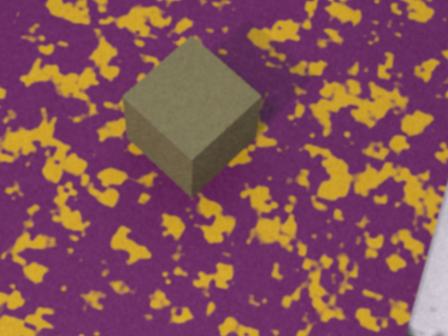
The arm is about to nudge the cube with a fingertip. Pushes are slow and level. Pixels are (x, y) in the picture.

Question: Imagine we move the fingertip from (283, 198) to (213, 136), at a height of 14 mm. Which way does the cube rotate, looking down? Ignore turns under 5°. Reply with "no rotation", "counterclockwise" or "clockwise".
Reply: no rotation
